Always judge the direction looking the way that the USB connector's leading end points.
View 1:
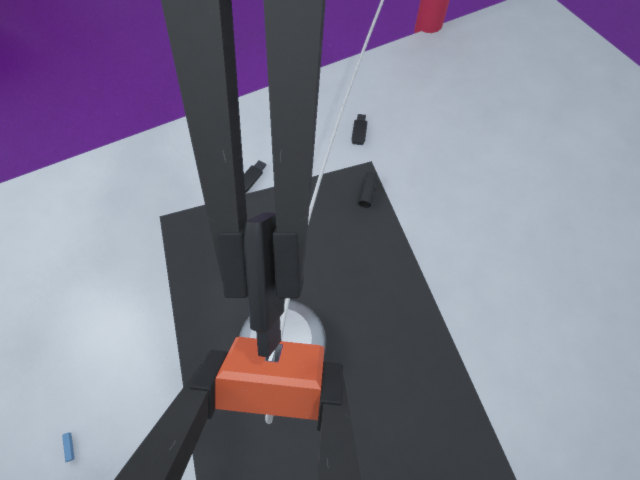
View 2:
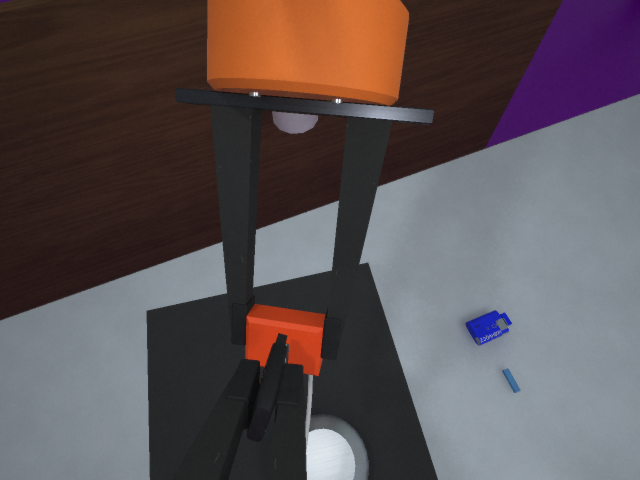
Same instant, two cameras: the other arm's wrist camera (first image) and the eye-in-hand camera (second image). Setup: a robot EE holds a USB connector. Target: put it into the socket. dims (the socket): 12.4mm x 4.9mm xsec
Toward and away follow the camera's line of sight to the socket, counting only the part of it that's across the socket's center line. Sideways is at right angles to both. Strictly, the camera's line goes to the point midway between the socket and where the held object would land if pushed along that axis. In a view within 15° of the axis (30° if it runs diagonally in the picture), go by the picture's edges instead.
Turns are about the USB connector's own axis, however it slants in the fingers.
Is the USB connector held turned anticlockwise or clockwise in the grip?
clockwise

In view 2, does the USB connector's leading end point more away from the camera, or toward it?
away

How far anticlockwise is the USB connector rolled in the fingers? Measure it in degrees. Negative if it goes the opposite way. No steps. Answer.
-14
